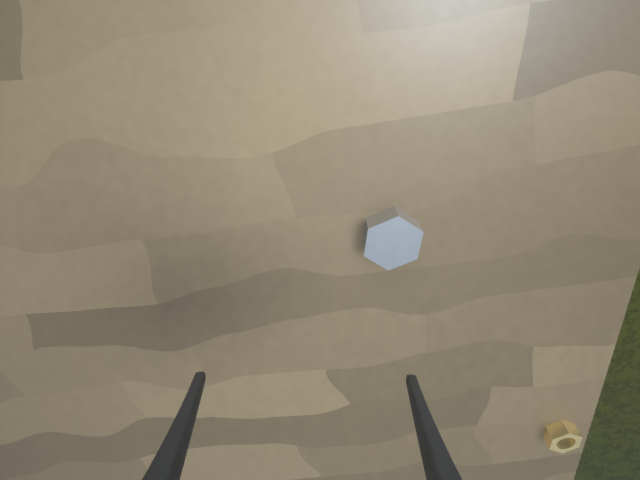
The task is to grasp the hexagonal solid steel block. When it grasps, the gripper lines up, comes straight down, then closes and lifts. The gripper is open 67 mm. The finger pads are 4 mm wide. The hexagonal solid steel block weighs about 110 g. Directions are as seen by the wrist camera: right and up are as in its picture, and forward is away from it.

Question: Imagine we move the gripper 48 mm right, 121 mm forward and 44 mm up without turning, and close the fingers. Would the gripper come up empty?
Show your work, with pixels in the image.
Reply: Open fingertips: [336, 242] and [441, 244]
Their height above the table: 9 mm
Way in: clear.
The fingers overlap it by 5 mm from their tips.
Width at the pads: 33 mm
Once gripped, the pads press on it head-on.
Weight: about 110 g
Center of mass: [391, 238], 2 mm horizontally from the middle of where it's gripped
The pads can hold that.
Answer: No.

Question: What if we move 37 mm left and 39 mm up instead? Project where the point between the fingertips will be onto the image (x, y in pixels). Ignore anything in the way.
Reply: [195, 260]

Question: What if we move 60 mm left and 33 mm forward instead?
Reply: [164, 349]
